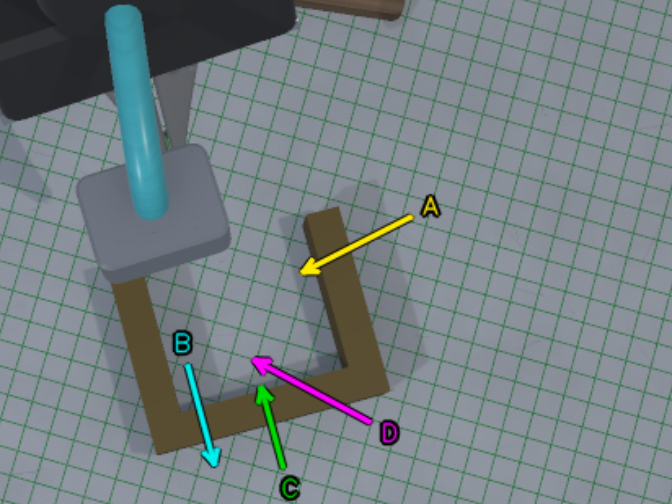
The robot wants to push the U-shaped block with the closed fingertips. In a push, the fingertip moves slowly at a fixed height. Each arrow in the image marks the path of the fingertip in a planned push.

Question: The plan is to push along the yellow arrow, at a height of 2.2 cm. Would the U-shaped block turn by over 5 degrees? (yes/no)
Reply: yes
